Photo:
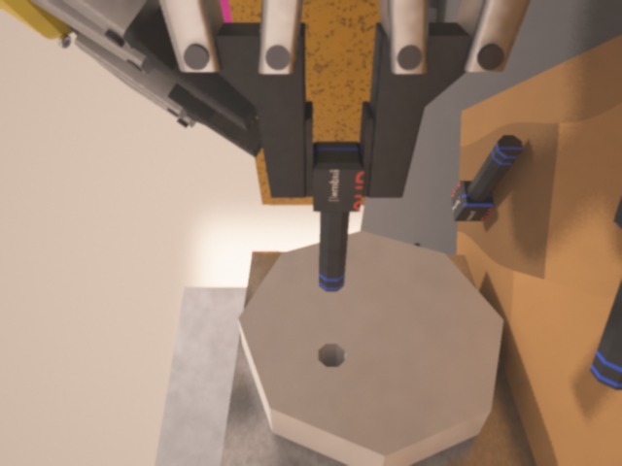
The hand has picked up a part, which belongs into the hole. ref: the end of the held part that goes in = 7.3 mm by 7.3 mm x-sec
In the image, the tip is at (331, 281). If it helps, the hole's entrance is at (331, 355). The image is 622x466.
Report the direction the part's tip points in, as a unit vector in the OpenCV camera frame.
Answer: [0.00, 0.75, 0.67]
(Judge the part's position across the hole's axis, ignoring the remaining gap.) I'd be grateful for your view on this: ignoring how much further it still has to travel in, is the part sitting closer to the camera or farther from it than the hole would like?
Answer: farther
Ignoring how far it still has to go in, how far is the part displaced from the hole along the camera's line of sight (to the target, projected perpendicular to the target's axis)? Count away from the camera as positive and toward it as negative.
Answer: +8.2 mm
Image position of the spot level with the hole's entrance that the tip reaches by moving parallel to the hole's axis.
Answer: (329, 332)
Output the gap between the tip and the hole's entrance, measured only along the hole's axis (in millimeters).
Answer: 24.6 mm
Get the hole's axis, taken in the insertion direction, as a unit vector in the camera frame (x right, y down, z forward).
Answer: [0.00, 0.75, 0.66]
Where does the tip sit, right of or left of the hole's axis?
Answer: left
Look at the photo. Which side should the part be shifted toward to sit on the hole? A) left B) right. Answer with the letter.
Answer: B
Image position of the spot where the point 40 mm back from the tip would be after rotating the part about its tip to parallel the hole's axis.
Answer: (336, 166)
